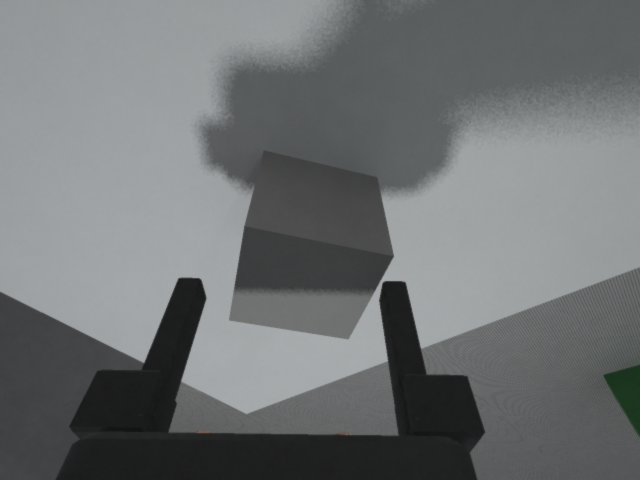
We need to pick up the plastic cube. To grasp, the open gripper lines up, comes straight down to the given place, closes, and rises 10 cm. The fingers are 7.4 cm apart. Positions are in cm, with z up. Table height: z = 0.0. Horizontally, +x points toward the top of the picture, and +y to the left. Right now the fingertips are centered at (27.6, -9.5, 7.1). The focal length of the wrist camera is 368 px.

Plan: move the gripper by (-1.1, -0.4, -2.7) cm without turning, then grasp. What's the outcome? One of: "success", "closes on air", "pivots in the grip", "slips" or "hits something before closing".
success

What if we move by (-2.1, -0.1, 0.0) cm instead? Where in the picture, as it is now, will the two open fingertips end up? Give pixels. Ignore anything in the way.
(217, 318) and (378, 320)

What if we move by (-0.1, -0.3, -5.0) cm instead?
(234, 216) and (375, 218)
